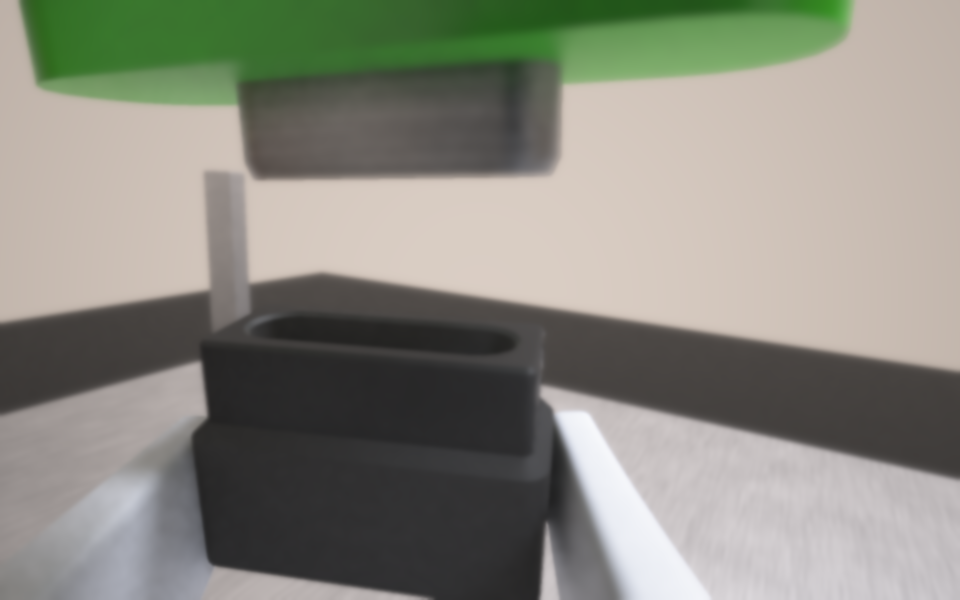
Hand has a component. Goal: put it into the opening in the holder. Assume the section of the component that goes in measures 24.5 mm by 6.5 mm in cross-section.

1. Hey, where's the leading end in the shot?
(394, 177)
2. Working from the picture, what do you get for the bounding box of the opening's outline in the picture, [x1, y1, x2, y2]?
[249, 312, 515, 353]
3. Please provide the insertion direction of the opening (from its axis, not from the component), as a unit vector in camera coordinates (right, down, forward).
[-0.03, 0.96, 0.28]
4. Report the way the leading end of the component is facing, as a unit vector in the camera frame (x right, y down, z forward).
[0.02, 0.97, 0.23]
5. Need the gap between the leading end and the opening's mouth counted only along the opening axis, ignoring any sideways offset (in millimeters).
15 mm
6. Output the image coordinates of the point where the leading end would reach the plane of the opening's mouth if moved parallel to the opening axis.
(397, 364)
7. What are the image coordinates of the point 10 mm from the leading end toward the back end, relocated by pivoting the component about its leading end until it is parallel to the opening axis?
(391, 28)
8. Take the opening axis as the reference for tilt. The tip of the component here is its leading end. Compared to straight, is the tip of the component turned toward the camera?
Yes
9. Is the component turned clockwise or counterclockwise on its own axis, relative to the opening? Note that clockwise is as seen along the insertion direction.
clockwise
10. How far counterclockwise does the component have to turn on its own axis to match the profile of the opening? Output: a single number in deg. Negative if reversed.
10
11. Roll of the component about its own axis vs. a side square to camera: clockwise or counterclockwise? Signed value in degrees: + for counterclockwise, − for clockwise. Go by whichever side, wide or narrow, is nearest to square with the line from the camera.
-27
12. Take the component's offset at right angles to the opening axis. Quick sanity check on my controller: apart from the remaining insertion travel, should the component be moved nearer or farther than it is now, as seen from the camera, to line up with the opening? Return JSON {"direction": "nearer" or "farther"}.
{"direction": "farther"}
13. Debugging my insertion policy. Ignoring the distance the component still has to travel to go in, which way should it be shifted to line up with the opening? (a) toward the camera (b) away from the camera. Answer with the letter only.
b
